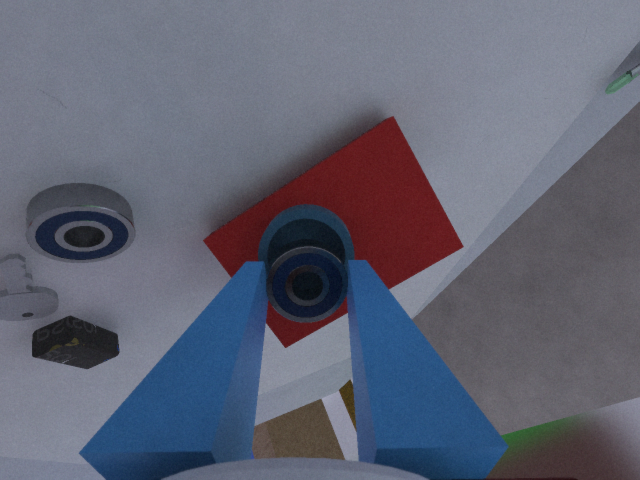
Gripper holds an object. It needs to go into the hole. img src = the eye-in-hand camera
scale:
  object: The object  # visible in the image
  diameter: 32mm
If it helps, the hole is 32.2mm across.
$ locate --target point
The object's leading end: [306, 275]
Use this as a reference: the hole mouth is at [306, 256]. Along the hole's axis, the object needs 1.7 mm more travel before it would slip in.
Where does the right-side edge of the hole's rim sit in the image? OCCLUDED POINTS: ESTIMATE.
[345, 261]
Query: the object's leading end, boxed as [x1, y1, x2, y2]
[267, 238, 343, 310]
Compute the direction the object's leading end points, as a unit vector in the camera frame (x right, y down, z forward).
[-0.10, -0.30, 0.95]
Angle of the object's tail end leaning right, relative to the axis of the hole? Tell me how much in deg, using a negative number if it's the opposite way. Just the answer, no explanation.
5
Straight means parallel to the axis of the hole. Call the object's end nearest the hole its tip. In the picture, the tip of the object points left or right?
left
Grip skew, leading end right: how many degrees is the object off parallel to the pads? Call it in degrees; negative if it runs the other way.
-5
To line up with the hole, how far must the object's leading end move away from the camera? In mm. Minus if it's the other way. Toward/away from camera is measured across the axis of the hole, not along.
-7.7
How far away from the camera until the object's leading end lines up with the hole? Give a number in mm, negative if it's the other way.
-7.7
